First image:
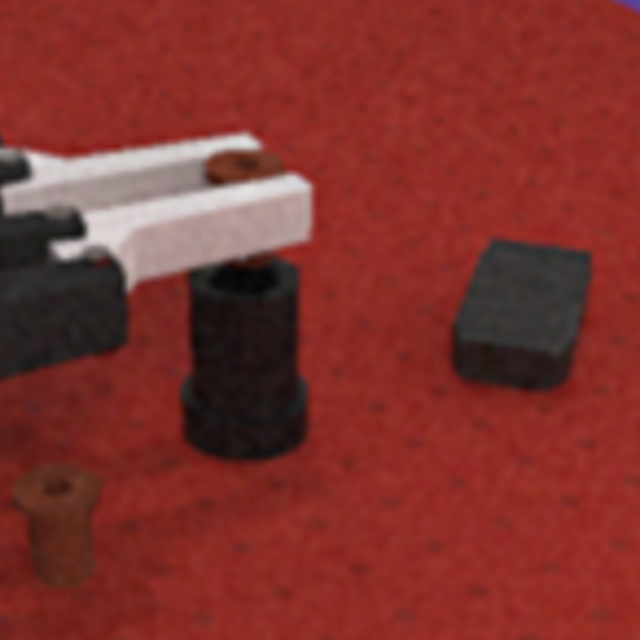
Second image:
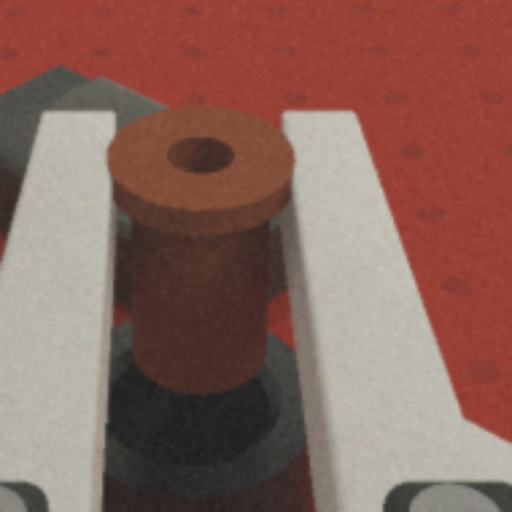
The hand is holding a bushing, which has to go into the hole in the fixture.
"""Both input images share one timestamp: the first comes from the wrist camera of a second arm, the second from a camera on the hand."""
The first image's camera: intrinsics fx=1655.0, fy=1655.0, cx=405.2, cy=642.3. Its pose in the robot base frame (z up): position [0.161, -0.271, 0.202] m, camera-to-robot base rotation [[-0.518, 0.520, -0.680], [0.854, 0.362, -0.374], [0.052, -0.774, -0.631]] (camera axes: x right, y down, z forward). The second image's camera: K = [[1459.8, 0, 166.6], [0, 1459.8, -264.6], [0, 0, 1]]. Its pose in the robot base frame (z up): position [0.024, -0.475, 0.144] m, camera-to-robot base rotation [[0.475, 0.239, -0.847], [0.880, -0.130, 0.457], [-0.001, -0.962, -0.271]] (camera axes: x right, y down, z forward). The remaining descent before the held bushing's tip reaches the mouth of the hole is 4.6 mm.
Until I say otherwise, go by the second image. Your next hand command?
It's lined up and straight, so push it straight in.
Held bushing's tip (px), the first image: [244, 254]
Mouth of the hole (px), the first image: [243, 275]
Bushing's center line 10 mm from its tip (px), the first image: [244, 200]
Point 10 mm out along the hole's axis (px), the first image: [243, 223]
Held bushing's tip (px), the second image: [199, 346]
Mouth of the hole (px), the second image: [188, 396]
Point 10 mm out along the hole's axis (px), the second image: [188, 284]
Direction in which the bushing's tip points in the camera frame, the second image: [0.00, 0.96, 0.27]
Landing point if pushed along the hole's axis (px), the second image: [199, 397]
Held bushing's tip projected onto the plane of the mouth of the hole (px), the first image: [245, 277]
